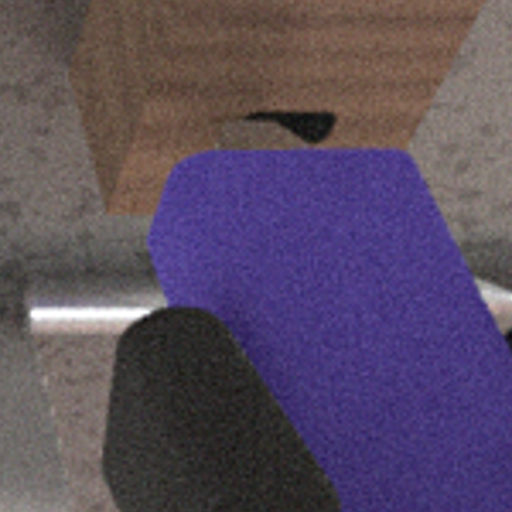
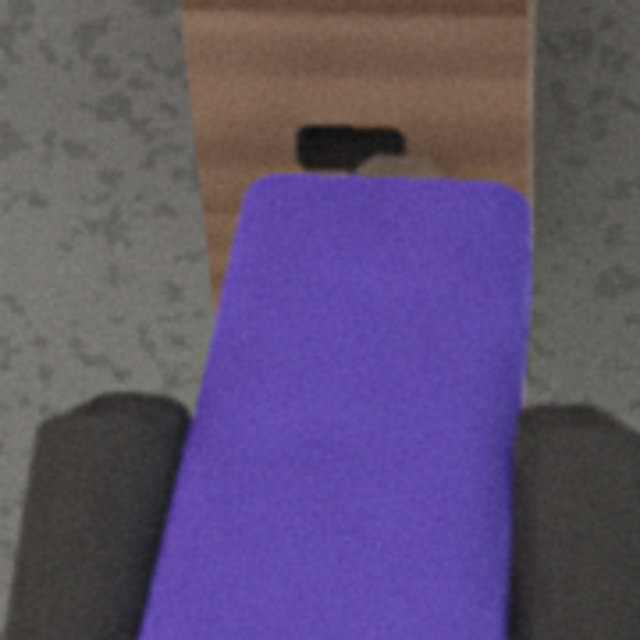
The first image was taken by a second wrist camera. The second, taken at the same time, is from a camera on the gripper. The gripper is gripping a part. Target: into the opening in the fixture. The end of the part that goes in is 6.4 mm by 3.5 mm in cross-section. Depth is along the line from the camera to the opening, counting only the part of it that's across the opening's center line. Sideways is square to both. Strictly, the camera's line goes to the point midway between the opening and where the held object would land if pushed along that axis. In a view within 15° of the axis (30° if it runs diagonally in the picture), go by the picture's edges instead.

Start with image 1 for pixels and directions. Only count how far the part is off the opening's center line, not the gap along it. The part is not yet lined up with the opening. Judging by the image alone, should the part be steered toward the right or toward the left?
Toward the right
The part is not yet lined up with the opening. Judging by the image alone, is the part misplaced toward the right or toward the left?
Toward the left
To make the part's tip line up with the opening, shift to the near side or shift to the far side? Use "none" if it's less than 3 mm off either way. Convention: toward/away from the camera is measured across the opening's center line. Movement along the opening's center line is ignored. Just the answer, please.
none
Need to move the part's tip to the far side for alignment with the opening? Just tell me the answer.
yes
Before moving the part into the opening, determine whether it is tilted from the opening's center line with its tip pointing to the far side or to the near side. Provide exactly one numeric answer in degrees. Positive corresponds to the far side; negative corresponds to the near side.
2
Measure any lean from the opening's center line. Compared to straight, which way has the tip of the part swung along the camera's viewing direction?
Away from the camera
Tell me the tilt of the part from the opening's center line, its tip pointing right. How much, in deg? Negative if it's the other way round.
-2
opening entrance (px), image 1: (285, 128)
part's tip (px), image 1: (247, 131)
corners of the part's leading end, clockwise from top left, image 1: (223, 121), (278, 120), (270, 140), (216, 141)
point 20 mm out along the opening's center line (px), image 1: (375, 366)
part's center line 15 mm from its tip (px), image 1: (317, 300)
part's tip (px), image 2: (402, 168)
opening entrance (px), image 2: (351, 149)
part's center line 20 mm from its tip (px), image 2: (363, 426)
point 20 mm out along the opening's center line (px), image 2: (311, 392)
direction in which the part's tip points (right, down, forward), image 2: [0.04, -0.60, 0.80]
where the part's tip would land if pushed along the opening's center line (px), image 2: (403, 159)
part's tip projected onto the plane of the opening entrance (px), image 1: (244, 122)
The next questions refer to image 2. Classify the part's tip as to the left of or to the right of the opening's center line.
right
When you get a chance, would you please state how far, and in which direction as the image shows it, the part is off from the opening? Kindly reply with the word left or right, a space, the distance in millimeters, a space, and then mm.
right 3 mm
